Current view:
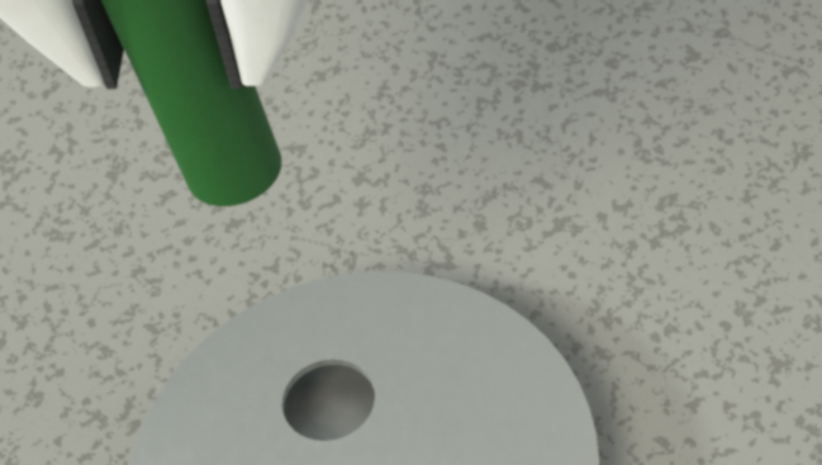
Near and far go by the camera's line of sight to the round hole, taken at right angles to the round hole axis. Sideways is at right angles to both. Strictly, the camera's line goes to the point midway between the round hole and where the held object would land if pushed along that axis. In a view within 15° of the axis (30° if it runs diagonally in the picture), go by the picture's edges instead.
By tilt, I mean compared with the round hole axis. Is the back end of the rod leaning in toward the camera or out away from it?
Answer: away

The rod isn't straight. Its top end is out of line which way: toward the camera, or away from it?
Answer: away

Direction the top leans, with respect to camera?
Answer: Away from the camera.

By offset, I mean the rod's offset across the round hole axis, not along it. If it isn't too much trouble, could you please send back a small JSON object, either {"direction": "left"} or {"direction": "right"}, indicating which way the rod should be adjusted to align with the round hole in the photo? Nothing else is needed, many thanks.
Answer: {"direction": "right"}

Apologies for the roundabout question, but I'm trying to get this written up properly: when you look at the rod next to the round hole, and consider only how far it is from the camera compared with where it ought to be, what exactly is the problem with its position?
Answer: It's too far from the camera

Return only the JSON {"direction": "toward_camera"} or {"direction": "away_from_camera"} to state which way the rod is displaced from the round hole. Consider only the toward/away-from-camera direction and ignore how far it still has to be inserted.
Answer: {"direction": "away_from_camera"}

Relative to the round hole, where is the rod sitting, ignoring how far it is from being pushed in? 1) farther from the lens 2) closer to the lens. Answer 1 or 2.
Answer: 1

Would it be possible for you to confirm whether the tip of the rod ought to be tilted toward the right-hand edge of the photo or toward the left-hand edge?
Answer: It ought to be tilted toward the left-hand edge.
